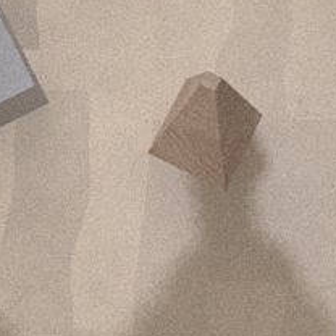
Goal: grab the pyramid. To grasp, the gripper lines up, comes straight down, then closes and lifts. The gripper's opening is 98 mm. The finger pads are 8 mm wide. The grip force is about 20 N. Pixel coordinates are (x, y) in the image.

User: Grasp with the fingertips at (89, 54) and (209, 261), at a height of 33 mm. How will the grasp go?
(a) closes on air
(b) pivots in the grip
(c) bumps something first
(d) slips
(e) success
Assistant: a
